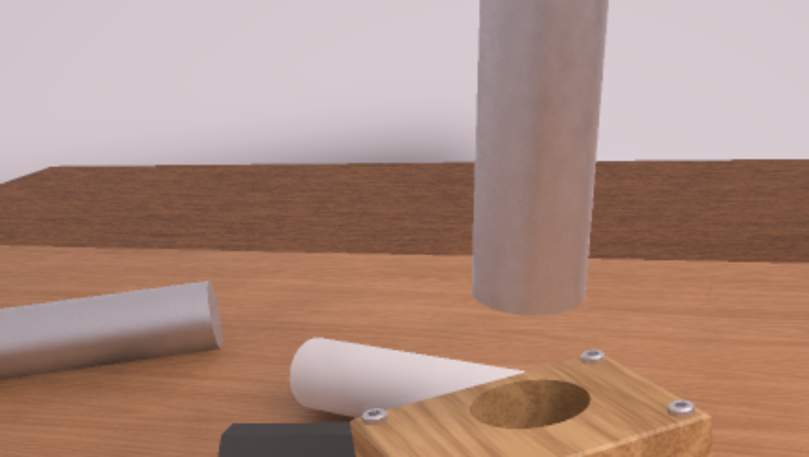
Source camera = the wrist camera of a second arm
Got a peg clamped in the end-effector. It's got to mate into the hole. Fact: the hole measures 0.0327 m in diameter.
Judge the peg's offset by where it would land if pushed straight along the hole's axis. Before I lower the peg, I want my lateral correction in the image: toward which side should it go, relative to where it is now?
The left.

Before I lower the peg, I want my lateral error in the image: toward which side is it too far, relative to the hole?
The right.

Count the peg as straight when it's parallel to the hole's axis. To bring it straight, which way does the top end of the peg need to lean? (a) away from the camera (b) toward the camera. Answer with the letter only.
a

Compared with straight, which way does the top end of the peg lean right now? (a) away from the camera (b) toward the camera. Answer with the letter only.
b

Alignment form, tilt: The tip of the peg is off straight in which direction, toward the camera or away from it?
The tip is off straight by 5° away from the camera.

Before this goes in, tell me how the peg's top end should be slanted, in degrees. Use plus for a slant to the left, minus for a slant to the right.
+8°
